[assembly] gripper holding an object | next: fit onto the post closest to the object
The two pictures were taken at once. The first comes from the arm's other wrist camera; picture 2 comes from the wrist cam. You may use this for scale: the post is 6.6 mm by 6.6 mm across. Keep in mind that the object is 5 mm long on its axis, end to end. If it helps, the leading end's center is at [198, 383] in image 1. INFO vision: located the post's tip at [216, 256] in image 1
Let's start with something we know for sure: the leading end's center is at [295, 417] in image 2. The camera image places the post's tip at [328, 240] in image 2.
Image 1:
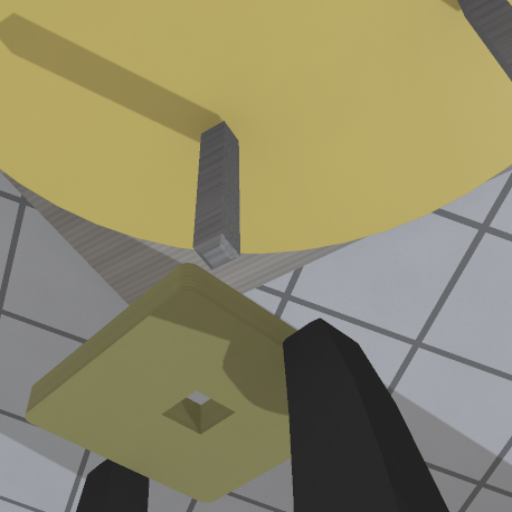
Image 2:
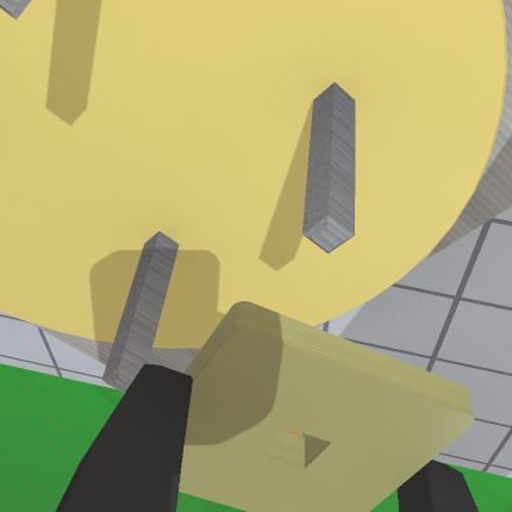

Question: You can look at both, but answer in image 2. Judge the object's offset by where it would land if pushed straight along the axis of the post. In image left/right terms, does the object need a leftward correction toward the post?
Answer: No

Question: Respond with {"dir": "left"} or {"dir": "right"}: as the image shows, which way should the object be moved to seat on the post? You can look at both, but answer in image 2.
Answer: {"dir": "right"}

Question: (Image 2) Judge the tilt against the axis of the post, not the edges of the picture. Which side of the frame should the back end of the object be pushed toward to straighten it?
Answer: Left

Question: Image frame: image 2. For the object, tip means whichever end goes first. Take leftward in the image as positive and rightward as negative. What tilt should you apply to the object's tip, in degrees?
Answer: -3.2°

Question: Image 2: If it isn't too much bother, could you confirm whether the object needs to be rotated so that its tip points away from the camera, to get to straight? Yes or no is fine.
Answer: No

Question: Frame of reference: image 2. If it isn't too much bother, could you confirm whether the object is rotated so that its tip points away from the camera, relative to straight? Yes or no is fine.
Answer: Yes

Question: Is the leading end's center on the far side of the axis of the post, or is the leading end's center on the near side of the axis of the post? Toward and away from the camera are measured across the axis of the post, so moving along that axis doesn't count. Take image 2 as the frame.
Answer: Far side

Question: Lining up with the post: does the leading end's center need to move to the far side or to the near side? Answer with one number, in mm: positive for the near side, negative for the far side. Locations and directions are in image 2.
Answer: 2.9

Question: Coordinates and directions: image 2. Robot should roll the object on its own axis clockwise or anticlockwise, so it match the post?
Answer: clockwise

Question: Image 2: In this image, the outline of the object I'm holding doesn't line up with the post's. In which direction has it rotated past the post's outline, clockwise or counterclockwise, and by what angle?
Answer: Counterclockwise, 14.5°.
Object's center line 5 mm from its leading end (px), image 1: [198, 412]
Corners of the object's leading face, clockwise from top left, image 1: [26, 388], [187, 256], [373, 378], [207, 476]
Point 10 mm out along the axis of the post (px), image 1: [215, 292]
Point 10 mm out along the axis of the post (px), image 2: [326, 281]
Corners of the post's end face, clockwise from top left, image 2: [312, 240], [328, 229], [343, 240], [328, 251]
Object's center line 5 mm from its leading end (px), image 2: [294, 447]
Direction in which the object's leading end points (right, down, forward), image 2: [0.00, -0.64, 0.77]
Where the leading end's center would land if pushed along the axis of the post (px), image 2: [307, 251]
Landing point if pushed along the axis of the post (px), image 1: [206, 239]
